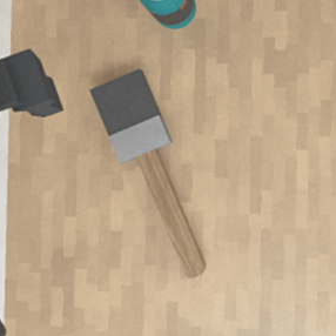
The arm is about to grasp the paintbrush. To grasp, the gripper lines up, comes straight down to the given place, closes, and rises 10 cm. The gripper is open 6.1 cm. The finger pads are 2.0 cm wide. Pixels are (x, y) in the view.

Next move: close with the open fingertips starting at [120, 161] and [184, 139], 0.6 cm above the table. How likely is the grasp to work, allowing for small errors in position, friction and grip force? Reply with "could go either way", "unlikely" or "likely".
could go either way
